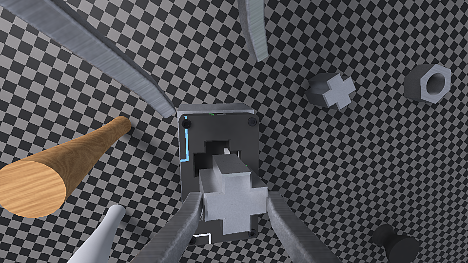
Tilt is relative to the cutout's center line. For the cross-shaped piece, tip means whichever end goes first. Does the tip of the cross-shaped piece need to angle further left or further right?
Further right

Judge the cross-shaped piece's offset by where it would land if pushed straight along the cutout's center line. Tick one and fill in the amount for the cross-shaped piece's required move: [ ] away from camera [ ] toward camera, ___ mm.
Toward camera, 2.0 mm

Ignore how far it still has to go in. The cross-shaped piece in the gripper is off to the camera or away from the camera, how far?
Away from the camera, 2.0 mm.

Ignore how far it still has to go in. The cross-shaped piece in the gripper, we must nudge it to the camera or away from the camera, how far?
To the camera, 2.0 mm.
